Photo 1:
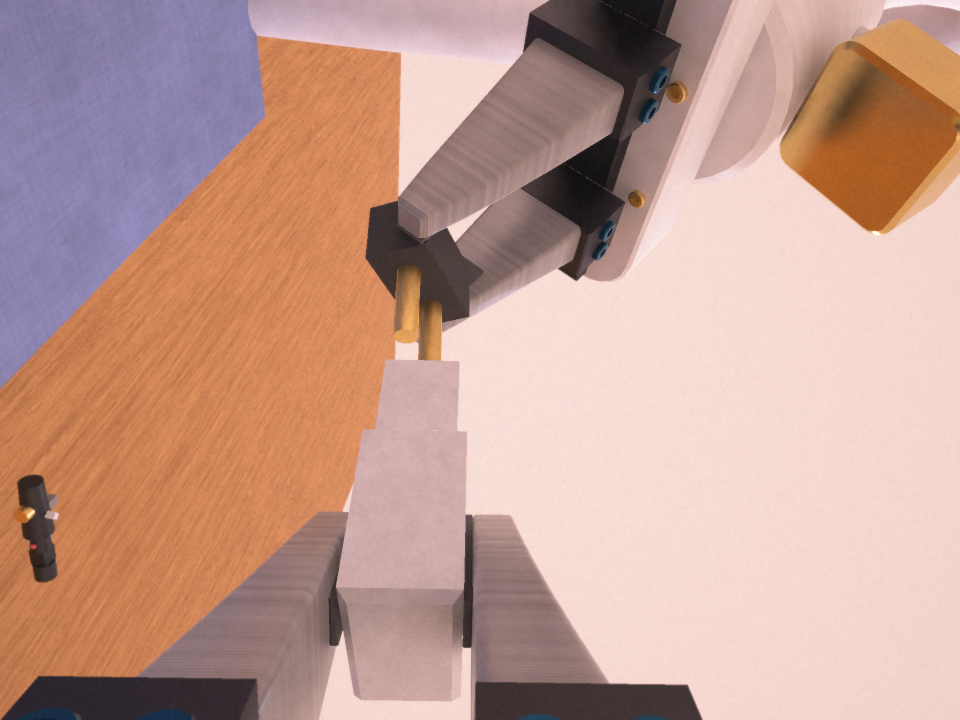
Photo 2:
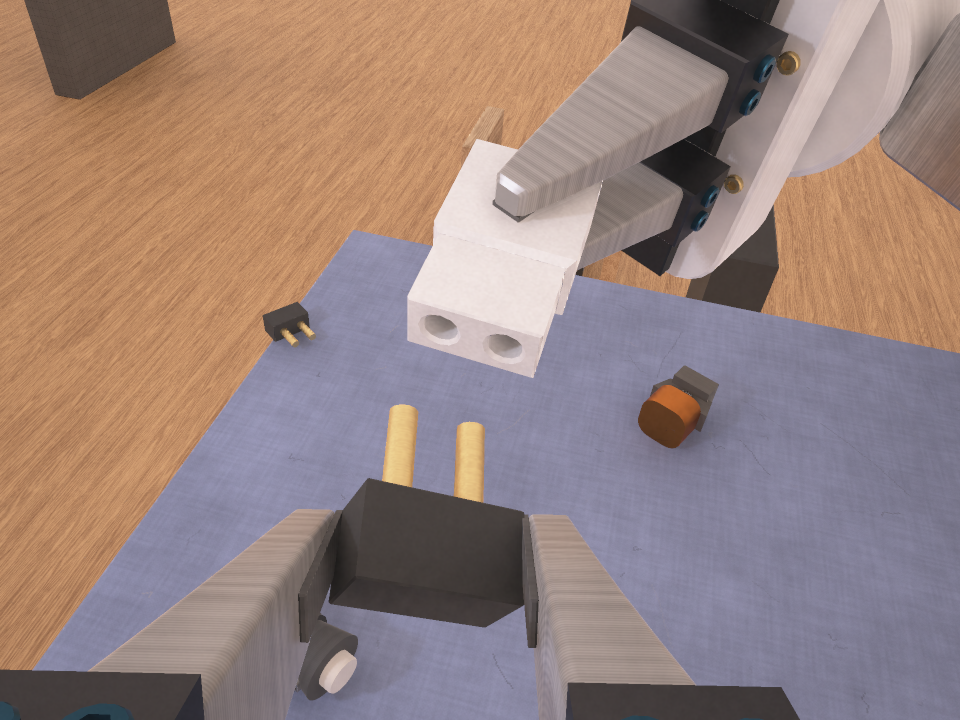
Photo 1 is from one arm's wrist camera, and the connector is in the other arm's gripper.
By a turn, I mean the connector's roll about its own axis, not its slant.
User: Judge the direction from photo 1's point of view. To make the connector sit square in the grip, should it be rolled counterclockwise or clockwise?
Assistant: Clockwise

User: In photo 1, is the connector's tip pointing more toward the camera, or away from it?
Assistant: Toward

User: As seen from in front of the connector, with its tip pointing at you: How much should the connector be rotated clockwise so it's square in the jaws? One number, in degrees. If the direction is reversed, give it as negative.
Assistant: 25

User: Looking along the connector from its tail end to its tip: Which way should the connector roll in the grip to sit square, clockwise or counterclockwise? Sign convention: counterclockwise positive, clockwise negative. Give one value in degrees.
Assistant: 25
